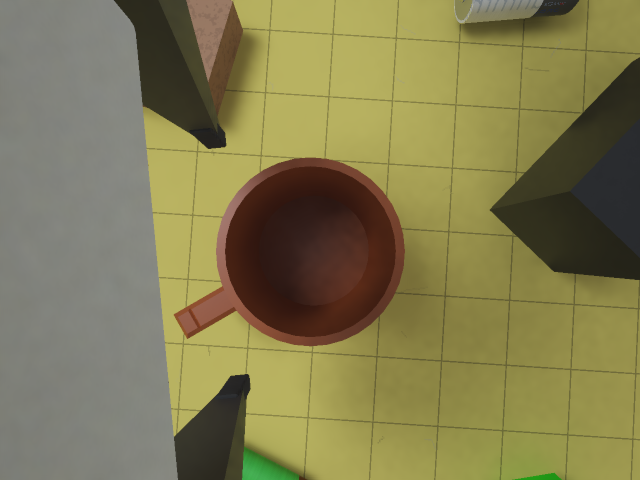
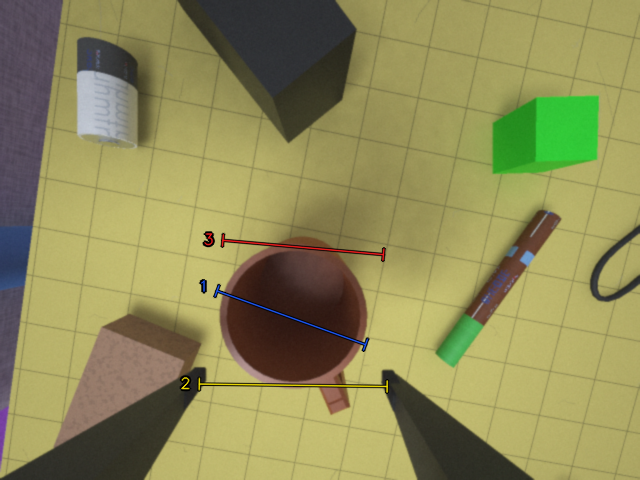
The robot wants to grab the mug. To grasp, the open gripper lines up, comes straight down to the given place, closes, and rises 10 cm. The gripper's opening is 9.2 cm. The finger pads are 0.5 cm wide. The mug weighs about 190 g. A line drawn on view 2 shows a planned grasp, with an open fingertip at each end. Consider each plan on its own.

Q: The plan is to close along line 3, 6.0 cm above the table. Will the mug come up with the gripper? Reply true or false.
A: false

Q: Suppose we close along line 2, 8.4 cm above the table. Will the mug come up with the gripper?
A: No
